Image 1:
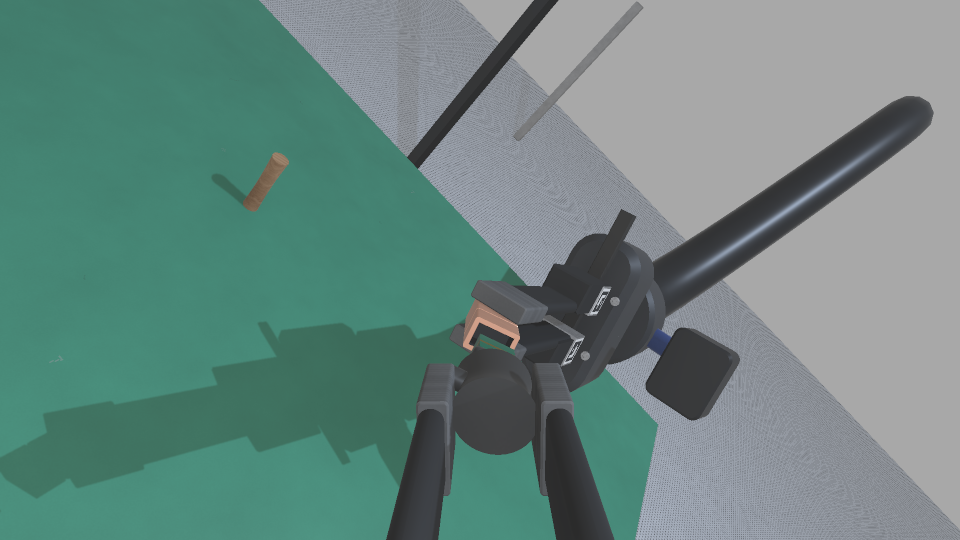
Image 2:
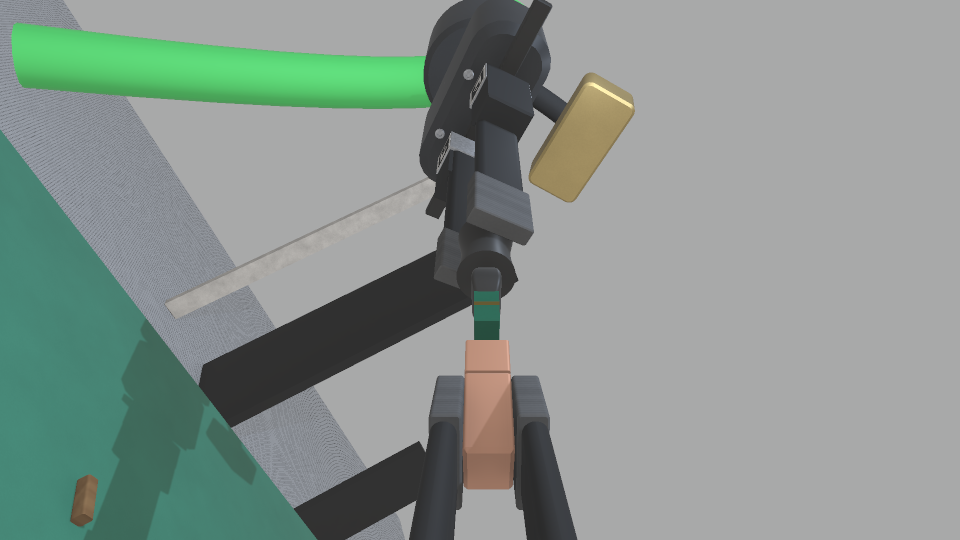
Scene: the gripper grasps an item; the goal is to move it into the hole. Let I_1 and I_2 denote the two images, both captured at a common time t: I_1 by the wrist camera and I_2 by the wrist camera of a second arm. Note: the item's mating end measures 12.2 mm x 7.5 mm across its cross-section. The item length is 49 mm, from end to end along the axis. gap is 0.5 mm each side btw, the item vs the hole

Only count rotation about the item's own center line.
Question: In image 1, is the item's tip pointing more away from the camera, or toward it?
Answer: Away

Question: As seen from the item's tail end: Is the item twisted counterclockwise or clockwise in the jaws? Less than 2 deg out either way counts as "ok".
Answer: Clockwise

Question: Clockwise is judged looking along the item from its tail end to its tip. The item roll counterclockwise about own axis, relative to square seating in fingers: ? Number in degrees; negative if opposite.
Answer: -26.6

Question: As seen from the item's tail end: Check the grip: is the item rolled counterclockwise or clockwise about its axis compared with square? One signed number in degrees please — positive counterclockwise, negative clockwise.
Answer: -26.6
